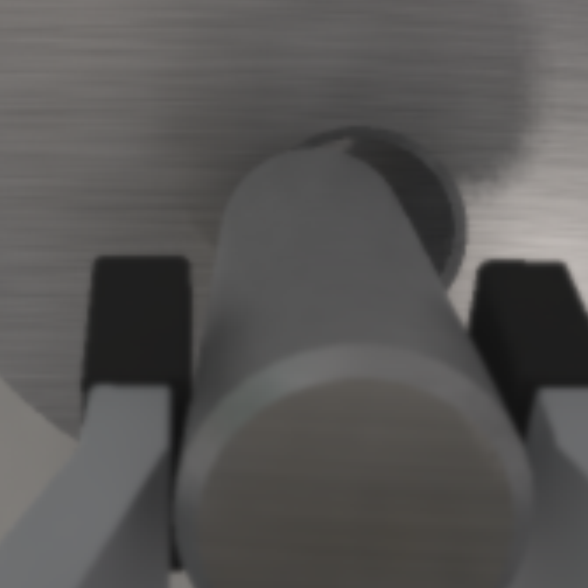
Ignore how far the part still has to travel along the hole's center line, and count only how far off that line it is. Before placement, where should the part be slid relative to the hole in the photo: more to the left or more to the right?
It should be slid more to the right.
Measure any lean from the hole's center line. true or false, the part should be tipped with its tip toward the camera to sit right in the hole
true
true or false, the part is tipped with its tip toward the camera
false
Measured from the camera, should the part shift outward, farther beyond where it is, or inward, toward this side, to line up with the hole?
Outward
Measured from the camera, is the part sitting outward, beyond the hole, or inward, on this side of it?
Inward
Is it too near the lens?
Yes
